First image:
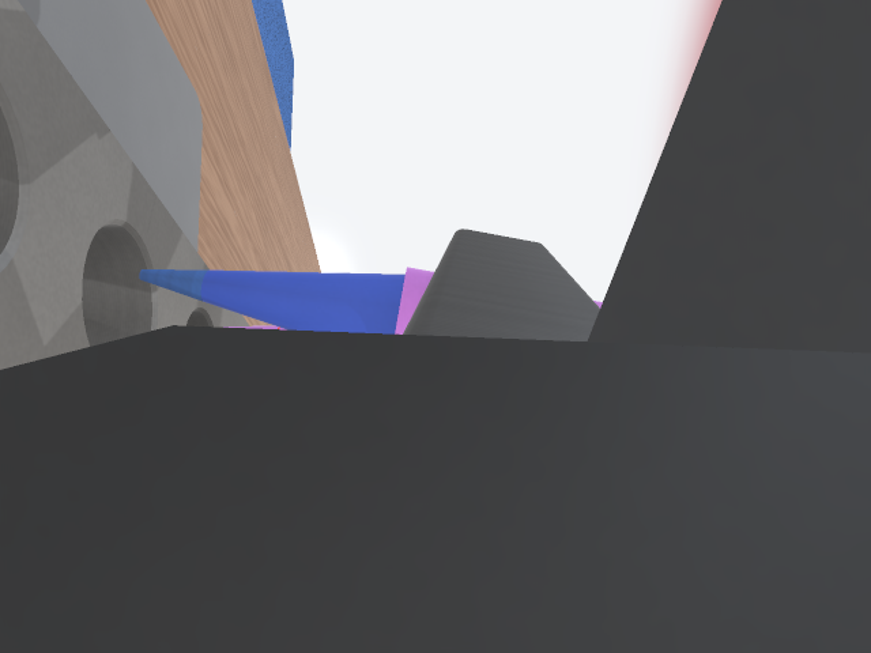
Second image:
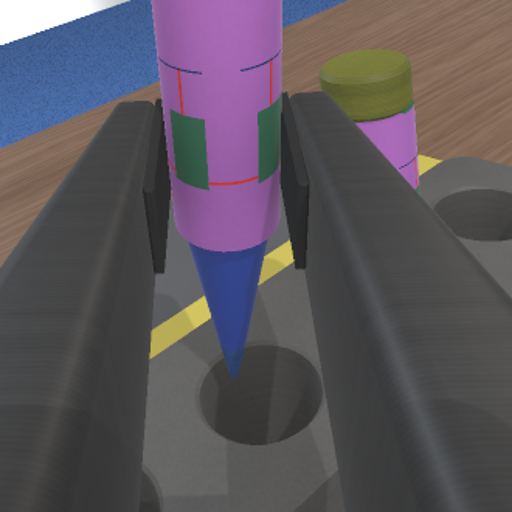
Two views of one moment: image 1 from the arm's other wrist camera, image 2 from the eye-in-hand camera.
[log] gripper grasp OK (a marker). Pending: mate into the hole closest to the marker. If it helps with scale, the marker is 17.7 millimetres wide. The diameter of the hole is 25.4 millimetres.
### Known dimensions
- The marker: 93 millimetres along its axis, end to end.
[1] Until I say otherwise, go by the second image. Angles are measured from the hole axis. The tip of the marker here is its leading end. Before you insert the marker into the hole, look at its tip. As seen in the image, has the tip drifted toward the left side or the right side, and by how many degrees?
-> The left side, 7.2 degrees
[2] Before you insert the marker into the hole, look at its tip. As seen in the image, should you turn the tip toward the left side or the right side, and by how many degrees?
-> The right side, 7.2 degrees
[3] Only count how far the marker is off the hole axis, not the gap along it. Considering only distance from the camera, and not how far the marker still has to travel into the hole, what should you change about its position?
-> Move it closer to the camera
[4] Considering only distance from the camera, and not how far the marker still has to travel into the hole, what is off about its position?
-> It is too far from the camera
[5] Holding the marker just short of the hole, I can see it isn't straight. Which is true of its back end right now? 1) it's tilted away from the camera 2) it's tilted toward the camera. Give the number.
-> 2
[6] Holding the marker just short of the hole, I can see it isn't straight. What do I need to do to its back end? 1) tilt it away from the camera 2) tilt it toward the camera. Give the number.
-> 1
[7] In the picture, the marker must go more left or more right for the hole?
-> More right
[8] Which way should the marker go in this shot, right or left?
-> It should go right.
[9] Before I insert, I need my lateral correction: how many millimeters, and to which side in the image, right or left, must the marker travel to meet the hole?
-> 4.3 mm, right
